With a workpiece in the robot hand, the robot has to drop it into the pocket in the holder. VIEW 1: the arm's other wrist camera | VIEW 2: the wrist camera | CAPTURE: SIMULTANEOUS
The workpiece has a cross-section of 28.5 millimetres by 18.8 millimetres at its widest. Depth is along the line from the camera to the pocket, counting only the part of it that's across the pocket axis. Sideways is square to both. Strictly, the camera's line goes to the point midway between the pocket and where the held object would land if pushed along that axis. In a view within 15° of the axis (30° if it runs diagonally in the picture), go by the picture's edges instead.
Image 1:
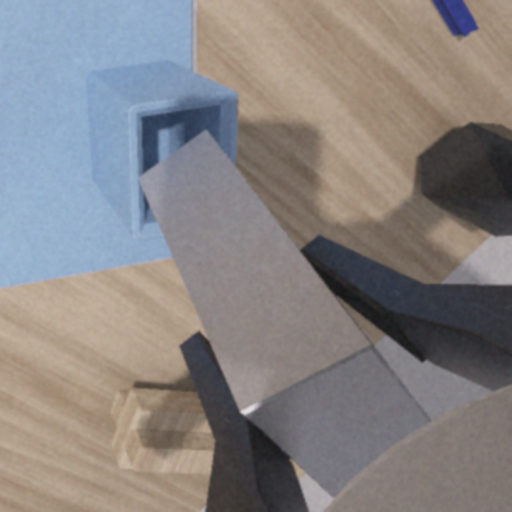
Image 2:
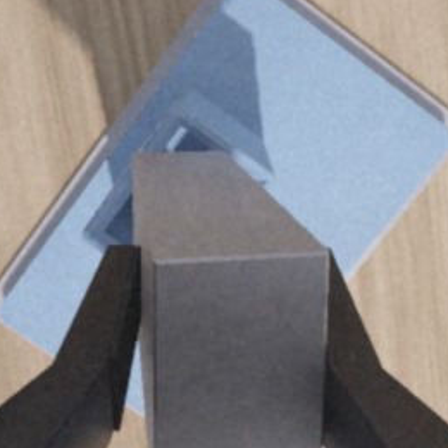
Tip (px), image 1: (203, 192)
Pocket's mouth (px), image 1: (184, 169)
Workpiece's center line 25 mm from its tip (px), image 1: (244, 258)
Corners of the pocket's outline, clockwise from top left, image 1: (144, 118), (224, 106), (221, 215), (147, 227)
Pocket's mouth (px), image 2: (178, 208)
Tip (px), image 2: (179, 219)
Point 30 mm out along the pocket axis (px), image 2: (166, 259)
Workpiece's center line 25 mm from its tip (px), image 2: (195, 261)
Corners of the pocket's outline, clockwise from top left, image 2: (180, 127), (255, 182), (176, 285), (101, 234)
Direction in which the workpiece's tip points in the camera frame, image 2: [-0.18, -0.12, 0.98]
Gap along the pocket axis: 0.0112 m
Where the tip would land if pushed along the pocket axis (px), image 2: (182, 203)
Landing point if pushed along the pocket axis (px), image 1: (184, 174)
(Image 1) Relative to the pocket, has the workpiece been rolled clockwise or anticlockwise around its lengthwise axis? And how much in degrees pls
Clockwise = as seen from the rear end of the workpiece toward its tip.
36° anticlockwise
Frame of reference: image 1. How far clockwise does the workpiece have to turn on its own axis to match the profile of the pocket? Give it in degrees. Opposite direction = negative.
36
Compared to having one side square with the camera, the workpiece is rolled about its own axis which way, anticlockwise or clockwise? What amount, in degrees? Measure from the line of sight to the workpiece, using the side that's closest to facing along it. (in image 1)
7° anticlockwise
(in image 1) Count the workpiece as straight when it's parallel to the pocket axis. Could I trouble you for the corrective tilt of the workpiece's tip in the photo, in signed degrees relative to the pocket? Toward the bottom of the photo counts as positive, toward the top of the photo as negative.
+10°
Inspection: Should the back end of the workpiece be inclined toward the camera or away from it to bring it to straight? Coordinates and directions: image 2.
The back end should be inclined 4° away from the camera.
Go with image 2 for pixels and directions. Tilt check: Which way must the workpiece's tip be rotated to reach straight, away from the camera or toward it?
The tip must be rotated 4° toward the camera.
